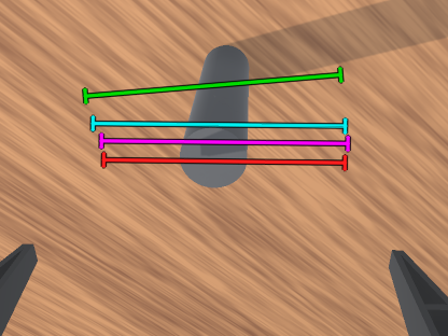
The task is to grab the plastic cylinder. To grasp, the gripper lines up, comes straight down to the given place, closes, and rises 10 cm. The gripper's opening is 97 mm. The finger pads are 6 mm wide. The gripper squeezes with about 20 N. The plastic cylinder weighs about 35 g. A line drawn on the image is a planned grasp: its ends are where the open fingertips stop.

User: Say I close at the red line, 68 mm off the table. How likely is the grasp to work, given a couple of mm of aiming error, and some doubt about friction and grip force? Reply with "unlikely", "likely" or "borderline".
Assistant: unlikely
